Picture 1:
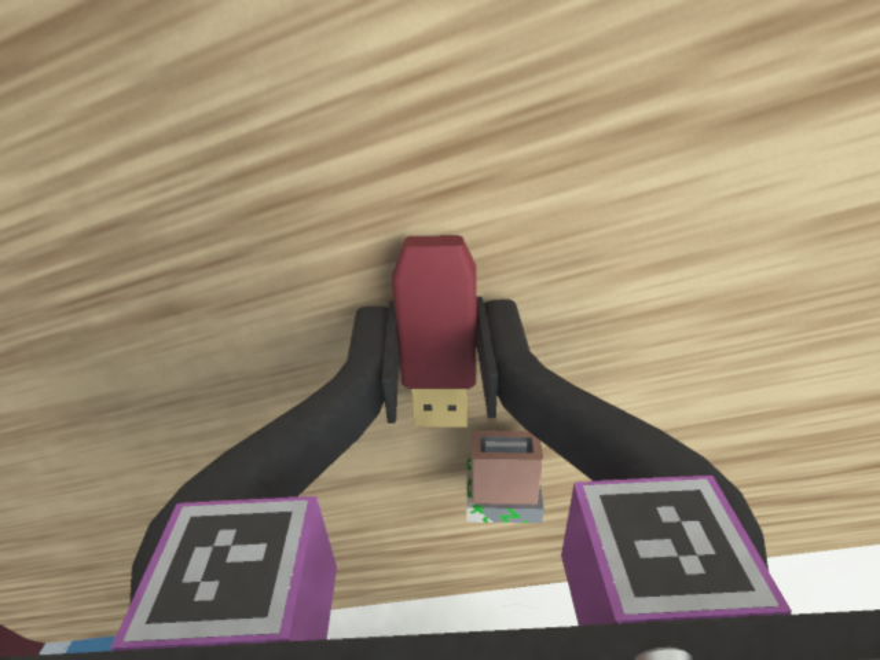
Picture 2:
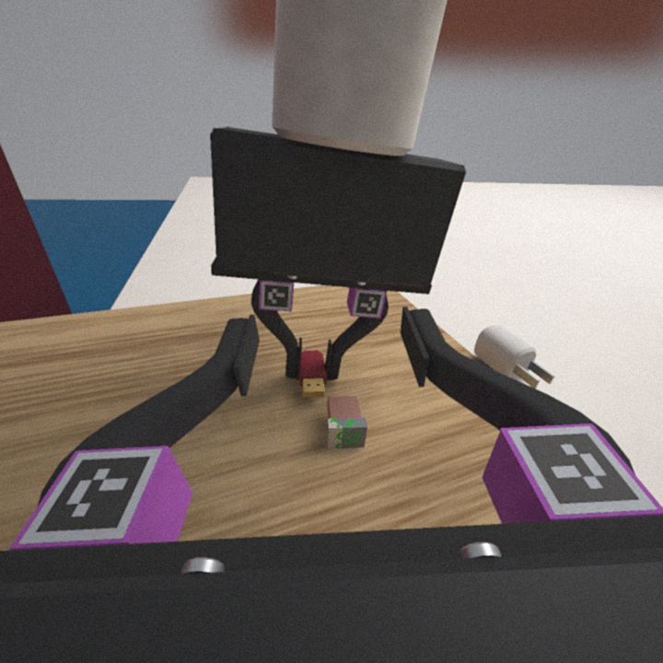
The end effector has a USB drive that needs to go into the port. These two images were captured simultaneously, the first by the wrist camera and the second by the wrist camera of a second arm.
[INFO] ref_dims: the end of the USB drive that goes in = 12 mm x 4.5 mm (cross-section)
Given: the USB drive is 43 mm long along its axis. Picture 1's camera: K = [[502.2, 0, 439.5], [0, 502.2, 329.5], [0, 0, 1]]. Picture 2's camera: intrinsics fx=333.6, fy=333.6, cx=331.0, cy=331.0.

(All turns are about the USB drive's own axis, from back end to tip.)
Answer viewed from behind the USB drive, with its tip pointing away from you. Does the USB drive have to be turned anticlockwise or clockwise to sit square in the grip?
anticlockwise

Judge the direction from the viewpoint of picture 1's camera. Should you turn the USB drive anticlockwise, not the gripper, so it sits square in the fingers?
yes

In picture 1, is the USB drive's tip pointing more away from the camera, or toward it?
away
